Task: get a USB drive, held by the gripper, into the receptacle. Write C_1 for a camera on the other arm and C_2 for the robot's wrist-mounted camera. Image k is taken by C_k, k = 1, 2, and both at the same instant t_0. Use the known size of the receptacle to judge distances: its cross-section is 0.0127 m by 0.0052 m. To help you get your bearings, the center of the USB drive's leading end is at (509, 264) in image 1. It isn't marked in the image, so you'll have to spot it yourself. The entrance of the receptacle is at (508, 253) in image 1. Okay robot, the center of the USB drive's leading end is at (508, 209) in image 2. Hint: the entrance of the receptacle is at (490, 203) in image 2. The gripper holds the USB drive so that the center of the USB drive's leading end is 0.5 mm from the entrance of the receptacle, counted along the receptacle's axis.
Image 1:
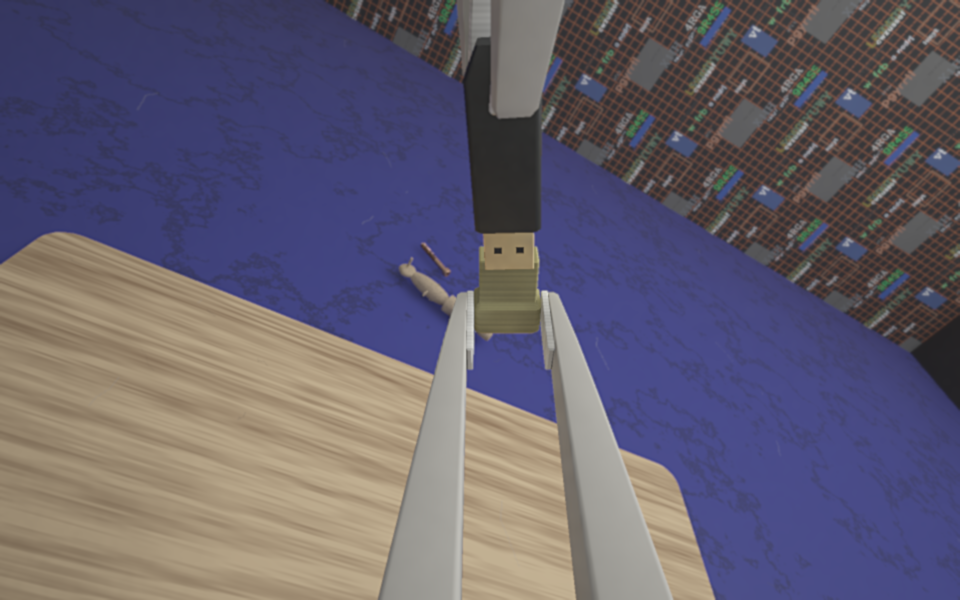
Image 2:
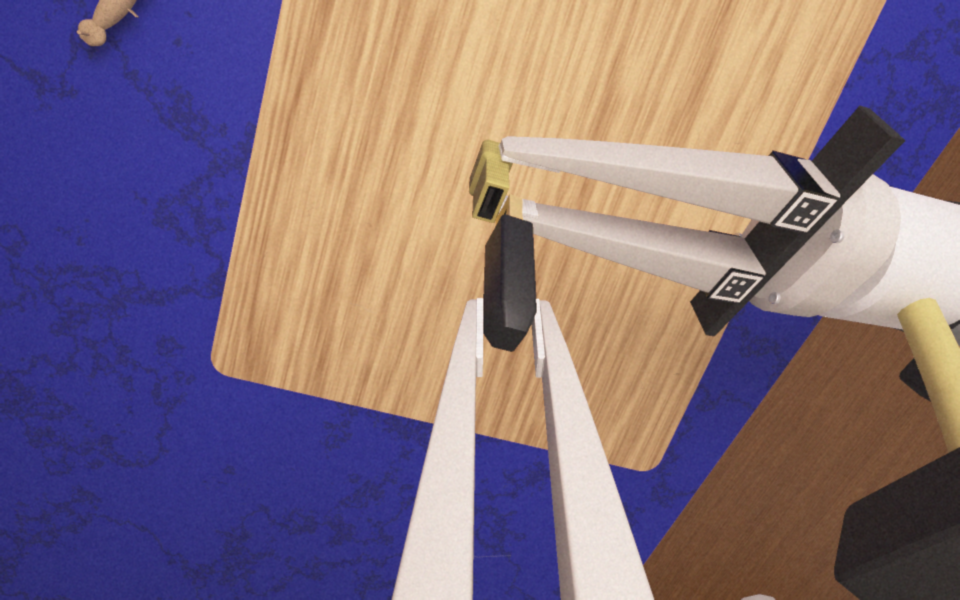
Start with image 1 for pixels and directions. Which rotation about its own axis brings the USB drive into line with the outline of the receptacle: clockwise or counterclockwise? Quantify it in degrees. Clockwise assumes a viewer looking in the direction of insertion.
3 deg counterclockwise

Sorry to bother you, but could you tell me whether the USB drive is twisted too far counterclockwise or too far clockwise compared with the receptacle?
Clockwise

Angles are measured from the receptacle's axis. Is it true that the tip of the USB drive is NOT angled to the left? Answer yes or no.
yes

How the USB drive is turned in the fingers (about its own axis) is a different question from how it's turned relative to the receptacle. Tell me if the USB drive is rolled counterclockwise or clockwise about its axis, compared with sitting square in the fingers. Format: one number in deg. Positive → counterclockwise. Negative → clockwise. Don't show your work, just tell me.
-21

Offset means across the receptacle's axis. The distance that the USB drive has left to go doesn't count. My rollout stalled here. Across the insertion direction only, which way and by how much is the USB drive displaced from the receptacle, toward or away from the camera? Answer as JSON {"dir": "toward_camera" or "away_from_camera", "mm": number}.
{"dir": "toward_camera", "mm": 6}

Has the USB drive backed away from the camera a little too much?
No
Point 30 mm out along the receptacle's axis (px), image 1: (512, 141)
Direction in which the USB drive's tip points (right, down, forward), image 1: [0.06, 0.79, 0.61]
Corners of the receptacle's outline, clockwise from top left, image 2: (488, 185), (504, 189), (491, 220), (476, 216)
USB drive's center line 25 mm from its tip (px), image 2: (508, 264)
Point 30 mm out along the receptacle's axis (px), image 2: (489, 266)
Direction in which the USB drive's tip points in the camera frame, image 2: [0.03, -0.76, 0.65]
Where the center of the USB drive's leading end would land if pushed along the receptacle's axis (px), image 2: (508, 208)
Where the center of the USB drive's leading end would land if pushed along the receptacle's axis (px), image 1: (509, 266)

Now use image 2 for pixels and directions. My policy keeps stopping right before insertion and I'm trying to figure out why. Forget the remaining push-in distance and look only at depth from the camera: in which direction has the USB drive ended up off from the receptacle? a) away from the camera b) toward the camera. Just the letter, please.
a

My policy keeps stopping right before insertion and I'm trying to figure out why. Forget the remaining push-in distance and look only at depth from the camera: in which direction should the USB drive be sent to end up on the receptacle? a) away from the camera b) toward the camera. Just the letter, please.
b

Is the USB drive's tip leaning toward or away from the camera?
It's leaning toward the camera.

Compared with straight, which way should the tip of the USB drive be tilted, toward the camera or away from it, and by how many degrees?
Away from the camera, 4°
